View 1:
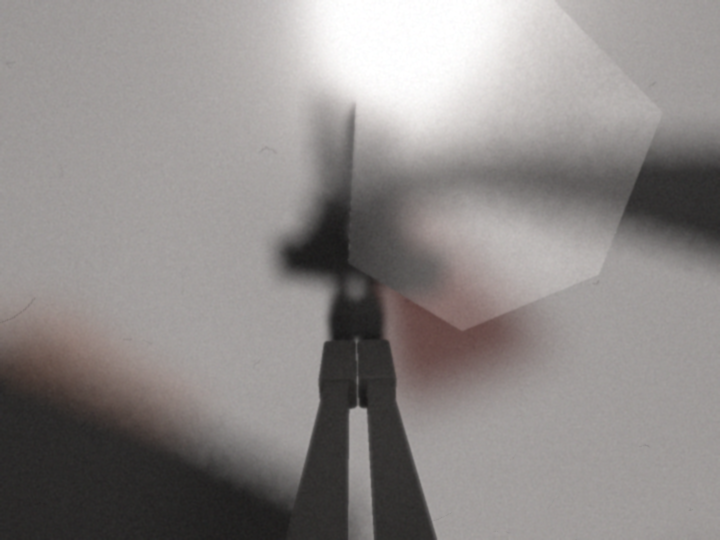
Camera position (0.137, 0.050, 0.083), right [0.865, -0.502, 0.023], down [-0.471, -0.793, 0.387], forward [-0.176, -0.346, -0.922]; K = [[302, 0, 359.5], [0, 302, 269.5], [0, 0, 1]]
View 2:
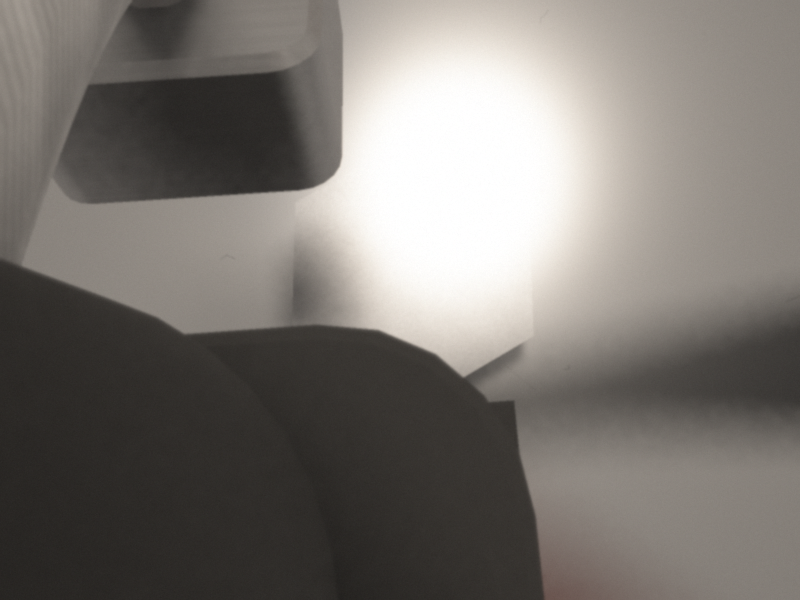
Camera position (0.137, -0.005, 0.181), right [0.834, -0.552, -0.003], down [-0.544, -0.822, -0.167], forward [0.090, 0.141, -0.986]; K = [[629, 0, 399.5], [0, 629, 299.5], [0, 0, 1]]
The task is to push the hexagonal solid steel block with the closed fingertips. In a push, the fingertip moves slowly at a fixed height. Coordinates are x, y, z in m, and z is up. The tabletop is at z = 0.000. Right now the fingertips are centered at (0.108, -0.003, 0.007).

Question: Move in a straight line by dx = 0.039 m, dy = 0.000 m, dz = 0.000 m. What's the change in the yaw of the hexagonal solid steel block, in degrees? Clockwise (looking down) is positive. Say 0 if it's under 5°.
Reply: -21

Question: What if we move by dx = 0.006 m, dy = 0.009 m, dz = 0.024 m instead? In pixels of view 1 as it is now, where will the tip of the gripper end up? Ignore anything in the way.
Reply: (361, 383)
